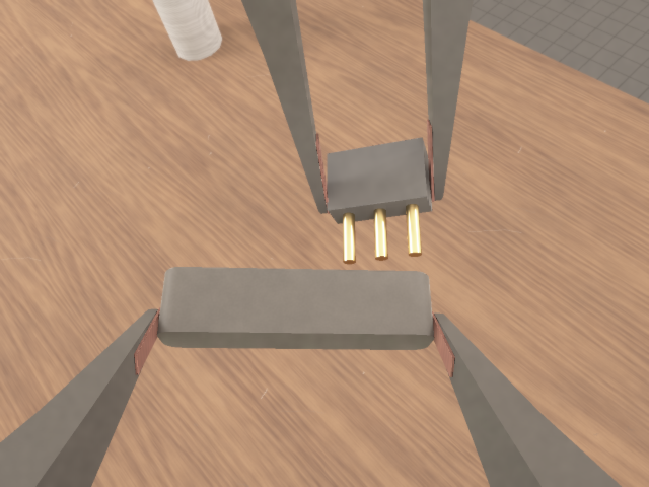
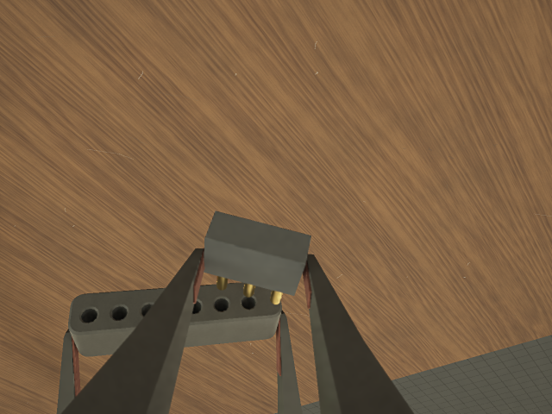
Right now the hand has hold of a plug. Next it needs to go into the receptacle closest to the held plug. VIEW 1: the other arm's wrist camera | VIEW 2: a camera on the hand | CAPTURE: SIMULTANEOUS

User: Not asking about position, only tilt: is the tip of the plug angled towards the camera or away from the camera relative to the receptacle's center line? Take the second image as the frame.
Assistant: Away
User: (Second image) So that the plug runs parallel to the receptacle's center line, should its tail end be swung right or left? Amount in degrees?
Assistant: Left, 1°
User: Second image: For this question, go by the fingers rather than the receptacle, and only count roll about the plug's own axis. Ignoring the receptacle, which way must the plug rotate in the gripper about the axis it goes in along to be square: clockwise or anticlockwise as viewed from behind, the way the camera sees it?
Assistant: anticlockwise
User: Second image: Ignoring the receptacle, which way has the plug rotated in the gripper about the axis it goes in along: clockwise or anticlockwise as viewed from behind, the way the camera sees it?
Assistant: clockwise
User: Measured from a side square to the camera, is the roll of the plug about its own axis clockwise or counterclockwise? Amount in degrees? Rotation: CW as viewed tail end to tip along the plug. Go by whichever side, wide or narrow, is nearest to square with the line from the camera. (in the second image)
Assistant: Clockwise, 4°
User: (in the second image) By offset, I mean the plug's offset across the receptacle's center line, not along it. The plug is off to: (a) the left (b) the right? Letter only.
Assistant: b
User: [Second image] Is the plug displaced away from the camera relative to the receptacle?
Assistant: Yes
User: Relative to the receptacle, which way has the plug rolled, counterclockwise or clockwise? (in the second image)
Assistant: Clockwise
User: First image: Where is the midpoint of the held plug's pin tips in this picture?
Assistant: [381, 258]
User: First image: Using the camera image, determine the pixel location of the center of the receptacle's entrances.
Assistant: [350, 278]
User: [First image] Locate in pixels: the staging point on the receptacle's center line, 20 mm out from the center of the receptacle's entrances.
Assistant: [349, 227]
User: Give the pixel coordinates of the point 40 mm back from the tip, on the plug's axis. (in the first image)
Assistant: [377, 161]
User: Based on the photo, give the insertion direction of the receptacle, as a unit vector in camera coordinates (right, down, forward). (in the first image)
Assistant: [0.00, 0.90, -0.44]
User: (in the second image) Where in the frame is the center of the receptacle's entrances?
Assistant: [221, 304]
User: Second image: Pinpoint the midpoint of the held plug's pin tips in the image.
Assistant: [248, 292]
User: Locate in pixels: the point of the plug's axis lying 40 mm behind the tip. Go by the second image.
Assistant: [258, 241]
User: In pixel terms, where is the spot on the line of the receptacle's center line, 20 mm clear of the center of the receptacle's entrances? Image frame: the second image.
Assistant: [223, 280]
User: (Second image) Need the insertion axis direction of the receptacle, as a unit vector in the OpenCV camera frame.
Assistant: [-0.13, 0.65, 0.75]
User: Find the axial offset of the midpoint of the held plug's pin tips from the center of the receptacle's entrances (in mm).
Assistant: 7.9 mm
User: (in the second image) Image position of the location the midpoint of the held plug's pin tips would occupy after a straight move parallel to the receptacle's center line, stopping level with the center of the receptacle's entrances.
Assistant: [247, 301]
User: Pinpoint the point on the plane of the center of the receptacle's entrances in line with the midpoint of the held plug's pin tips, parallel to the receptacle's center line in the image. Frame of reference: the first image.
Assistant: [382, 278]
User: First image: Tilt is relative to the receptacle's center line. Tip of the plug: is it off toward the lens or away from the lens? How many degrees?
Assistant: Away from the lens, 3°
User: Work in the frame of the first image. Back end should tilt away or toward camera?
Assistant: away
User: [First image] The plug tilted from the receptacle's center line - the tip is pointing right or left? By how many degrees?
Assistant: 0°
